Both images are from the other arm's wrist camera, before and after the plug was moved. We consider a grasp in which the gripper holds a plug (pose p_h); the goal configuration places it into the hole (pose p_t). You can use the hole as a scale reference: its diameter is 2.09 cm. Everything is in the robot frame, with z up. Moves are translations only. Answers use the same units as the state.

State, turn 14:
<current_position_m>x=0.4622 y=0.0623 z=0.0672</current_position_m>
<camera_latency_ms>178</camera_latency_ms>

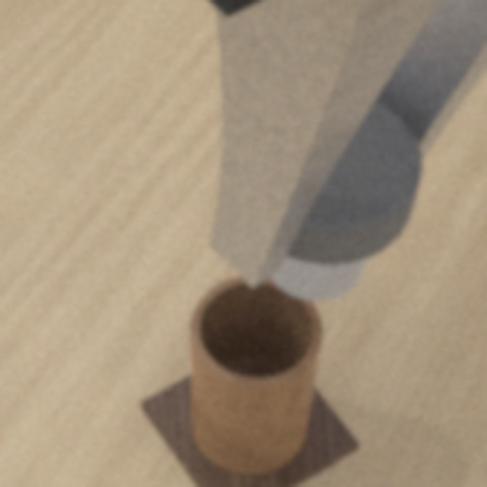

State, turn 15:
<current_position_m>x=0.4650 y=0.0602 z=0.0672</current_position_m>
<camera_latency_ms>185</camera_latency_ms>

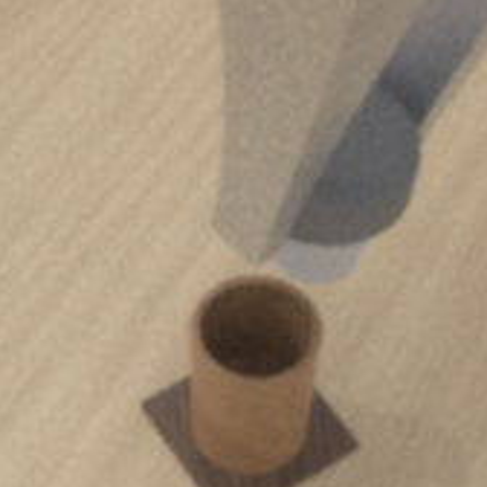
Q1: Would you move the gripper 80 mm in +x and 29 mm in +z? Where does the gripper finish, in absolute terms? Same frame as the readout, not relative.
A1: x=0.5450 y=0.0602 z=0.0962

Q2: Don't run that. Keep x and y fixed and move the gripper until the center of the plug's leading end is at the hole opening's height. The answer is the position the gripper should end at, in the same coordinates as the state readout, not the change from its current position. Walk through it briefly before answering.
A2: Now at x=0.4650 y=0.0602 z=0.0672
Move by x=0.0000 y=0.0000 z=-0.0143
x: 0.4650 + 0.0000 = 0.4650
y: 0.0602 + 0.0000 = 0.0602
z: 0.0672 - 0.0143 = 0.0529
Answer: x=0.4650 y=0.0602 z=0.0529
